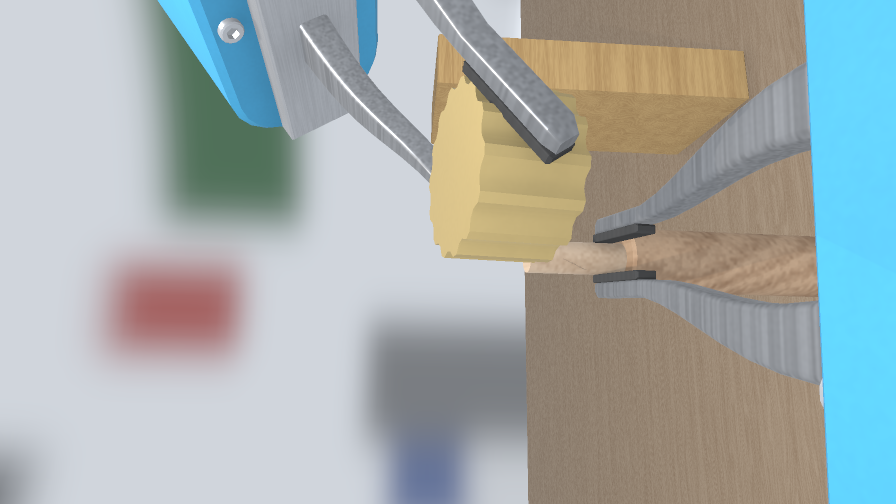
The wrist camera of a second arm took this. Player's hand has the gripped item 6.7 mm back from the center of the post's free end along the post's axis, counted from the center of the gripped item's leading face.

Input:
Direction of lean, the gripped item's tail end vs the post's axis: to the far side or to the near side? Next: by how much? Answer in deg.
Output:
Near side, 10.1°

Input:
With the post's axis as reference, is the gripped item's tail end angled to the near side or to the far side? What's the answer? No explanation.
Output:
Near side

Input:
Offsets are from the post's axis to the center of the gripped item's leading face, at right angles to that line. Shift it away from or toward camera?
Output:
Away
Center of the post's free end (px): x=526, y=256
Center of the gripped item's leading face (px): x=543, y=178
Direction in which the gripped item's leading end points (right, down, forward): [0.96, 0.06, 0.28]
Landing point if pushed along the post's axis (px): x=586, y=181
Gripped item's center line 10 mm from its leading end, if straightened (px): x=477, y=175
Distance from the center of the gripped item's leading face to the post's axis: 34.3 mm
